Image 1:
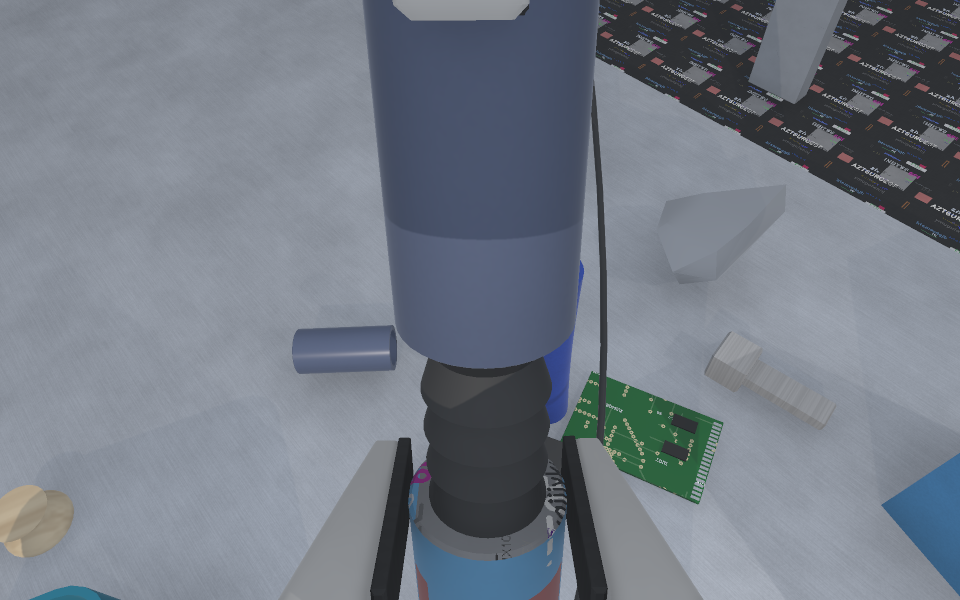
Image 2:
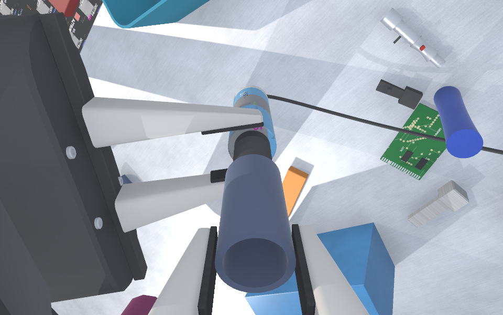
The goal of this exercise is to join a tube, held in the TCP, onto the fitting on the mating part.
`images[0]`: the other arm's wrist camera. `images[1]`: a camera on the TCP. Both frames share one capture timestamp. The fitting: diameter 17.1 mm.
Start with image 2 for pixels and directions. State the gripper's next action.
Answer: It's lined up and straight, so slide it straight on.
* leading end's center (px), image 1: [485, 315]
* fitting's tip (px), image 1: [485, 344]
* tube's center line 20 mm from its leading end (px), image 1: [483, 154]
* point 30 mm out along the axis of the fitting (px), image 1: [482, 98]
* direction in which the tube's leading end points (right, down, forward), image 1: [0.02, 0.86, 0.51]
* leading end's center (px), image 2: [253, 178]
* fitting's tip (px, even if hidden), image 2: [252, 173]
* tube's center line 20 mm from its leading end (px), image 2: [253, 208]
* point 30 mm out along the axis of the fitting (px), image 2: [254, 219]
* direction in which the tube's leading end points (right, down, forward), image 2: [-0.01, -0.44, 0.90]
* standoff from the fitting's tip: 4 mm
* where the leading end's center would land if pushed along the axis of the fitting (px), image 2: [252, 173]
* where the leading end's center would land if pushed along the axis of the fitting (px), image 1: [485, 344]
